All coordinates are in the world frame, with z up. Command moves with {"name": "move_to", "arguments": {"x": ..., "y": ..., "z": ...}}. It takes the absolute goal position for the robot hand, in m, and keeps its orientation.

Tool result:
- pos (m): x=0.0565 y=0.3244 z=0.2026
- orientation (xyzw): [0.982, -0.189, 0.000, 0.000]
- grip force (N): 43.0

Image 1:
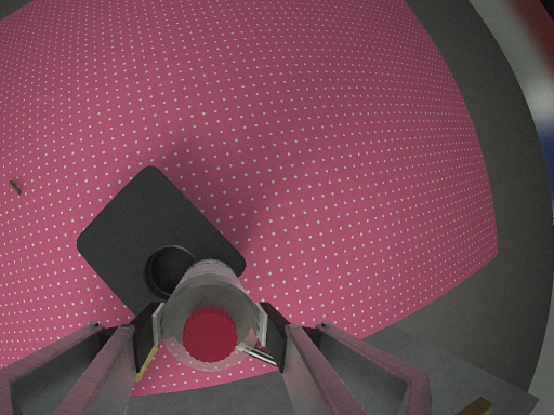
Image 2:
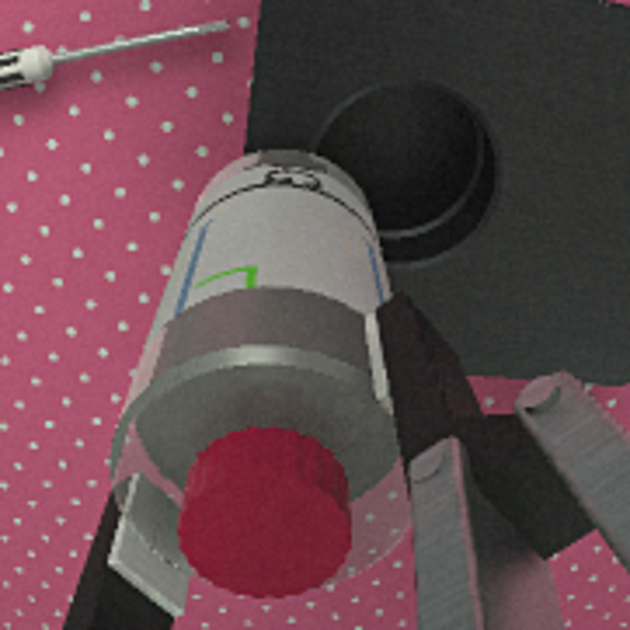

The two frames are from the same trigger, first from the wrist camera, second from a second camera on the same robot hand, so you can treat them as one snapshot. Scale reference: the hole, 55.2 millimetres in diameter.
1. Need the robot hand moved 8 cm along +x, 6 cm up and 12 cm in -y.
{"name": "move_to", "arguments": {"x": 0.1365, "y": 0.2044, "z": 0.2626}}
